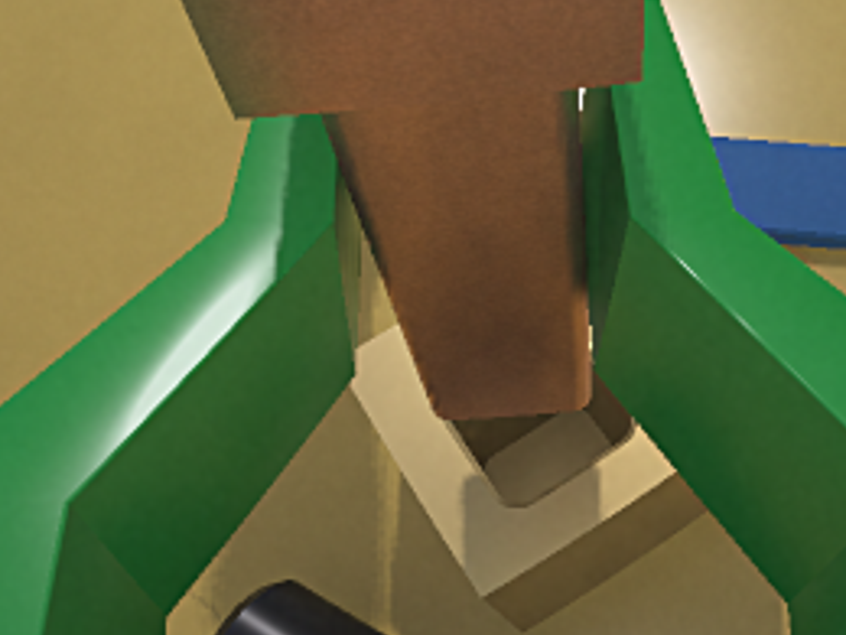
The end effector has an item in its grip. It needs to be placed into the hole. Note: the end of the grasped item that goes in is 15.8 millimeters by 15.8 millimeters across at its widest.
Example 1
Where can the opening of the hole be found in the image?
(534, 410)
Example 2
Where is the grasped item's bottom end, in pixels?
(508, 344)
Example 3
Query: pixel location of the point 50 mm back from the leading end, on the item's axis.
(447, 29)
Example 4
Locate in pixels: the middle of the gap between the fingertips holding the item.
(470, 92)
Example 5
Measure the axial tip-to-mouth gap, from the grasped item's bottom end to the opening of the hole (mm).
21.2 mm
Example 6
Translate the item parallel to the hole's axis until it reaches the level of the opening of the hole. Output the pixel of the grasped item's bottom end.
(532, 407)
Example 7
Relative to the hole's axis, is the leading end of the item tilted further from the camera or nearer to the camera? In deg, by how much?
nearer, 1.1 deg
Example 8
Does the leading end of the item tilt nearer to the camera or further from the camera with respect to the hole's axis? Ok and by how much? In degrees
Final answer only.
nearer, 1.1 deg
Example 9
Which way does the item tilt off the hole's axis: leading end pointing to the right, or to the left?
left
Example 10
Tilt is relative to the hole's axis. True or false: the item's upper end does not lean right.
false
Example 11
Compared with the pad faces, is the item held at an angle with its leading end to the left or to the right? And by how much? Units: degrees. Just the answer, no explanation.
right, 7.1 deg
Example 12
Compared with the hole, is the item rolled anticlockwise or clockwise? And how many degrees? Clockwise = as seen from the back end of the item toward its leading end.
clockwise, 29.5 deg
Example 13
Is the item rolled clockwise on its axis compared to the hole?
yes
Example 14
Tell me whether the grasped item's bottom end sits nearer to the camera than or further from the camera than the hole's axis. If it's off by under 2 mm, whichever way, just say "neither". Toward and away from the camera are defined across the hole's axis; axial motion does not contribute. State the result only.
neither
